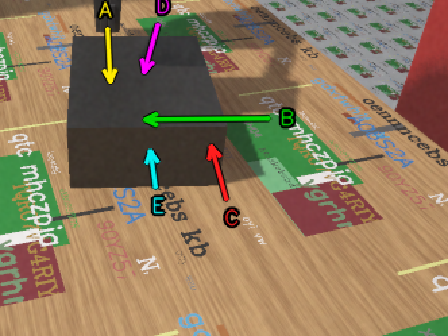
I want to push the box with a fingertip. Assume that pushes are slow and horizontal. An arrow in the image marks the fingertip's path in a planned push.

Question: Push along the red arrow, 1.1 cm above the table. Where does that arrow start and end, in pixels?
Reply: From (226, 199) to (211, 146)

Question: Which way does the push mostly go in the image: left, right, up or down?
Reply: up

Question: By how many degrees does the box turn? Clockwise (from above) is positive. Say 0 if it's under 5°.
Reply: -12
